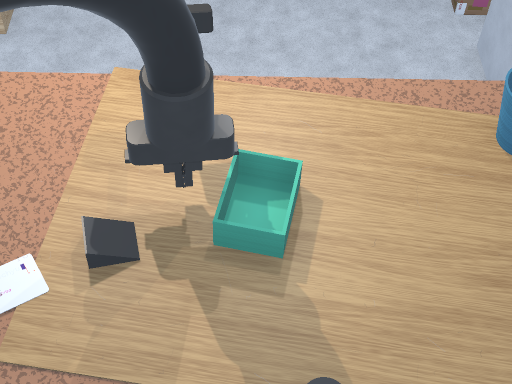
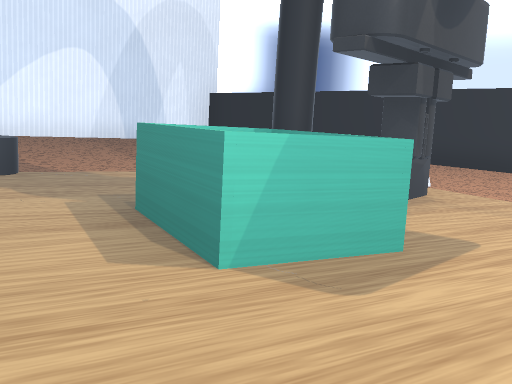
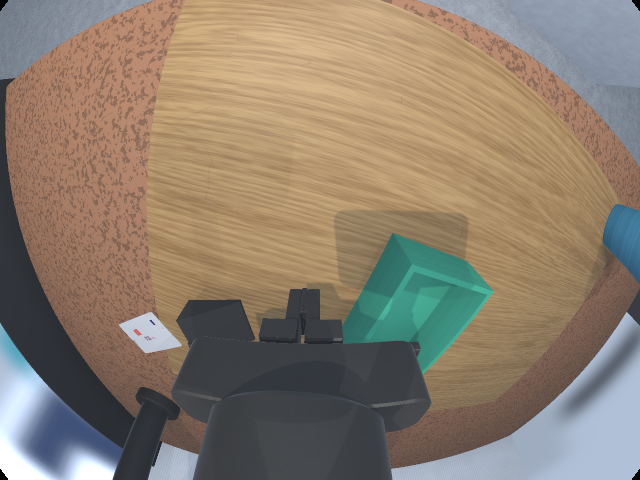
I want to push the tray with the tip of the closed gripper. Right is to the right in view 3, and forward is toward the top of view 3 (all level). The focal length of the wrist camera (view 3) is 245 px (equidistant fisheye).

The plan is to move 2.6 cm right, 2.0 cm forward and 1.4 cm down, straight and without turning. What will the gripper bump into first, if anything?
Nothing

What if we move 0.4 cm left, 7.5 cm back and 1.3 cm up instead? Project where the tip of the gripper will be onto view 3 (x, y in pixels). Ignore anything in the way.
[303, 378]

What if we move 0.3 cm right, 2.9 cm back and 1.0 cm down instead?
[311, 320]

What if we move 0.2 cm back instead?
[305, 301]

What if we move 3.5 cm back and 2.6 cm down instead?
[308, 312]

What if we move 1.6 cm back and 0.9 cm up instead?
[305, 326]

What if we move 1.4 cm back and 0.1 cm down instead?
[306, 314]

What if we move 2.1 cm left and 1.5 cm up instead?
[269, 314]
